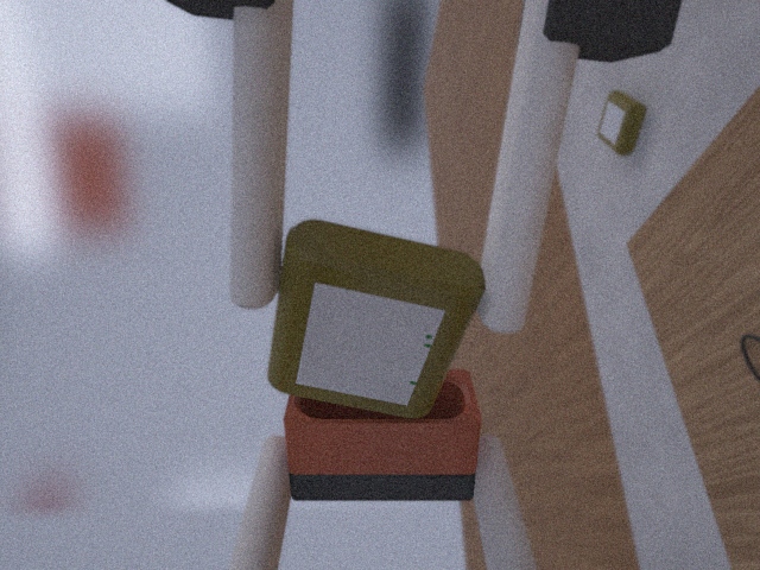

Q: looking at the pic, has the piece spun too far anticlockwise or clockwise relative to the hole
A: clockwise
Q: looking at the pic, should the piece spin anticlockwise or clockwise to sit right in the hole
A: anticlockwise
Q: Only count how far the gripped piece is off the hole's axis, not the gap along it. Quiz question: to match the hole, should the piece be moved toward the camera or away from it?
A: Away from it
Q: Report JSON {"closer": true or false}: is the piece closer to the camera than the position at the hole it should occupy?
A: {"closer": true}
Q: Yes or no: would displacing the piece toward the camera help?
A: No
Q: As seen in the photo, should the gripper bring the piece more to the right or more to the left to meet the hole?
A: It should bring it more to the right.
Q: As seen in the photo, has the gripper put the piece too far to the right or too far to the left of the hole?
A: It has put it too far to the left.
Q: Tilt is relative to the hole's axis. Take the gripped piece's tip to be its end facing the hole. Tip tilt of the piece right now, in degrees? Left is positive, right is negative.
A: +12.5°
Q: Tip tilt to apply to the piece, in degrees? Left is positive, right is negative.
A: -12.5°
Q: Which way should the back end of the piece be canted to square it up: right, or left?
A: It should be canted left.
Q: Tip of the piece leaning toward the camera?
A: No
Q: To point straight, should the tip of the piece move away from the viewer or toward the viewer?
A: toward
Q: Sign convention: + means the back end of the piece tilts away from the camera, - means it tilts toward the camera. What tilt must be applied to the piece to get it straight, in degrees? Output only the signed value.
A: +12.1
